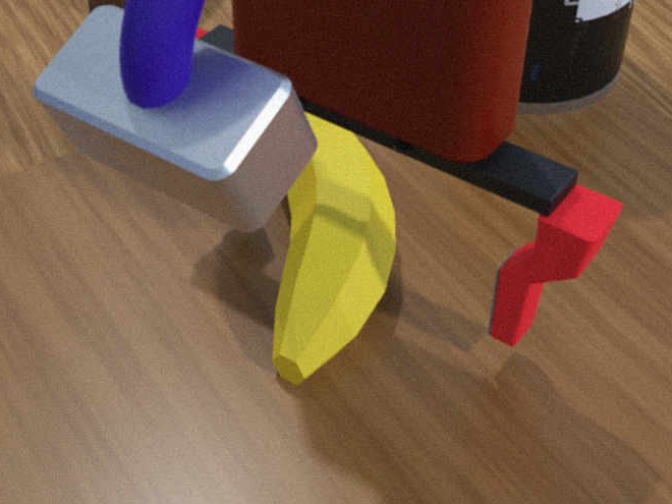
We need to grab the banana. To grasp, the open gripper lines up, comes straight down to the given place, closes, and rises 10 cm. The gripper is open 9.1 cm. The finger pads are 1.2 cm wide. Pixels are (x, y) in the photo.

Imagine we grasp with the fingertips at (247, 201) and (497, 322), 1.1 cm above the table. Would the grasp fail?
No
